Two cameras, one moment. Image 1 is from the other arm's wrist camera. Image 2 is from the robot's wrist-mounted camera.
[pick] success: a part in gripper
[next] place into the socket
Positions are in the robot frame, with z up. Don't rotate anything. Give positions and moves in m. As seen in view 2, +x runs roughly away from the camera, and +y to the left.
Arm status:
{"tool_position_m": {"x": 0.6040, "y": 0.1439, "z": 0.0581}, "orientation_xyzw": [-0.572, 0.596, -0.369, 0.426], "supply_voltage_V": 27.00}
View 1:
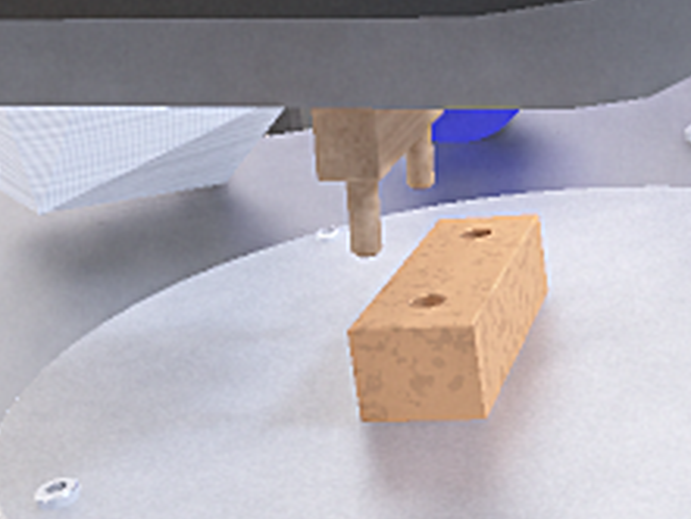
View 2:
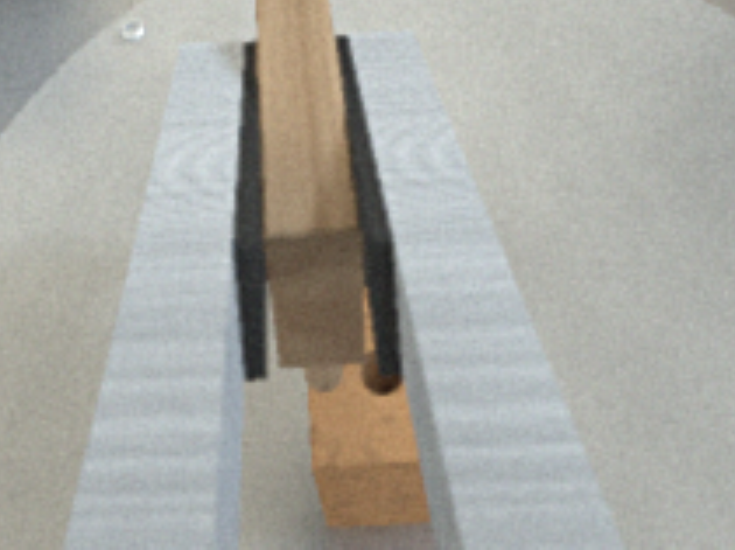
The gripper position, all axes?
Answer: {"x": 0.6040, "y": 0.1439, "z": 0.0581}
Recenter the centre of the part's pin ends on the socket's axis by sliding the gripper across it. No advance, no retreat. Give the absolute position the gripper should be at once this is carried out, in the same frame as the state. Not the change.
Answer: {"x": 0.6090, "y": 0.1369, "z": 0.0581}
